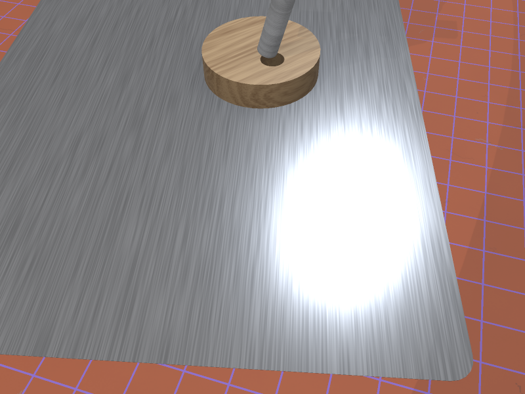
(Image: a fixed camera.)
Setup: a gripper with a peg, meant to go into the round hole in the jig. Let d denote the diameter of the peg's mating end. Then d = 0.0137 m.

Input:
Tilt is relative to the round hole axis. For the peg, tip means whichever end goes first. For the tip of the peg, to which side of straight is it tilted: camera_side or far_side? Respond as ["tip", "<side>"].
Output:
["tip", "far_side"]
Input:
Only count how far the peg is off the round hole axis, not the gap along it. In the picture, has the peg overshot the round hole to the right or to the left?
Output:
It has overshot to the left.
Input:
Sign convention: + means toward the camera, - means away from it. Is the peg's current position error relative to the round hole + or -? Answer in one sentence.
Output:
The error is -.
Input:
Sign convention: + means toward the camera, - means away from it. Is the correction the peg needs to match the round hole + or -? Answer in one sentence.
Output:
The correction is +.
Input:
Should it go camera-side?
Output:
Yes.
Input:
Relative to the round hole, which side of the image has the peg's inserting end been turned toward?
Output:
Left
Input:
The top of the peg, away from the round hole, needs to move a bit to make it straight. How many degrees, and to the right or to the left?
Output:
13° to the left
